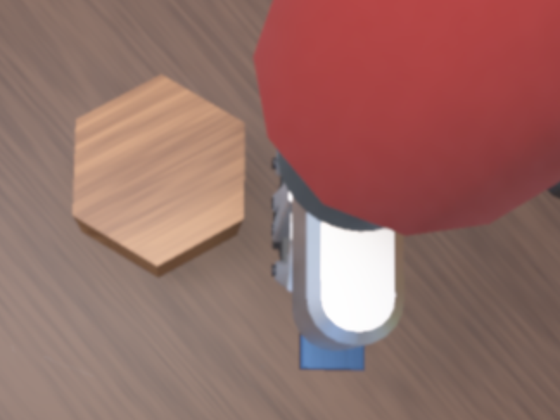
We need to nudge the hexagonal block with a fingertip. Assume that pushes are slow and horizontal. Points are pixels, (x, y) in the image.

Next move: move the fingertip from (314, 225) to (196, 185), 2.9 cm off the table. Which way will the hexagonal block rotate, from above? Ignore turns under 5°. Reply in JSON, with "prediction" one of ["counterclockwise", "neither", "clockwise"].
{"prediction": "neither"}
